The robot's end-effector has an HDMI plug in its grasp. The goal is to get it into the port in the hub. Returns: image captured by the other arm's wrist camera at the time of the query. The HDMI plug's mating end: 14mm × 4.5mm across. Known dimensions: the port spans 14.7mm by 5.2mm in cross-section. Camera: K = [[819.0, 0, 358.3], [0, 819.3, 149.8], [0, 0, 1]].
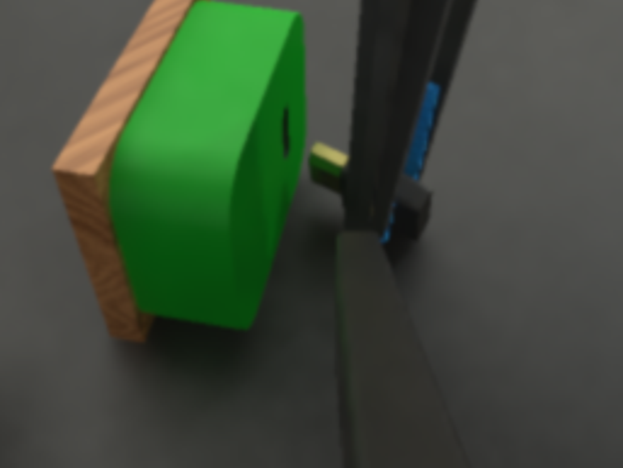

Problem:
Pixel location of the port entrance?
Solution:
(285, 133)
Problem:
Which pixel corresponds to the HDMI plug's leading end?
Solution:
(313, 163)
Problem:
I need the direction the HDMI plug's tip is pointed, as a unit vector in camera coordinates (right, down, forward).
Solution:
[-0.88, -0.40, 0.26]
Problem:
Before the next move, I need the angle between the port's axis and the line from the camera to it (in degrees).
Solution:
79°
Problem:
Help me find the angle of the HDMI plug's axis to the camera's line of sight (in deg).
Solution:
73°
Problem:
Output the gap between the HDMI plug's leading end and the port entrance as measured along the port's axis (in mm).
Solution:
5 mm
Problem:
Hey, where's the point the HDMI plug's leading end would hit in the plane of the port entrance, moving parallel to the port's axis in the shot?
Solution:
(292, 160)
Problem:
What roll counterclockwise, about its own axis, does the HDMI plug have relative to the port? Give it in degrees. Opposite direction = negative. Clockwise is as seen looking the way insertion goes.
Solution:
16
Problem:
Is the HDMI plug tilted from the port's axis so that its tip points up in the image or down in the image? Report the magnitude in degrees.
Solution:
Up, 16°
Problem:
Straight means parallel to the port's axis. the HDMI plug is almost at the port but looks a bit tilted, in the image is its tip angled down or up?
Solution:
its tip is angled up.
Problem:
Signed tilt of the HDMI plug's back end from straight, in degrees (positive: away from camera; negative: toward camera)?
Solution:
-9°
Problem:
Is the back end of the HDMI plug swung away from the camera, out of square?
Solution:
No
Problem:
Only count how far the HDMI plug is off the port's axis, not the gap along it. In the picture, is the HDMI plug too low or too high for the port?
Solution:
It's too low in the picture.
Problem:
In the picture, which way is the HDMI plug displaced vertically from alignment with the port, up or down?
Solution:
Down
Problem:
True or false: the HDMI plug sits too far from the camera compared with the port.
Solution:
True
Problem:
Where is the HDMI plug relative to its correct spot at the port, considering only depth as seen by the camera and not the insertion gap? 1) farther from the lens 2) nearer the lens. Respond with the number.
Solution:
1
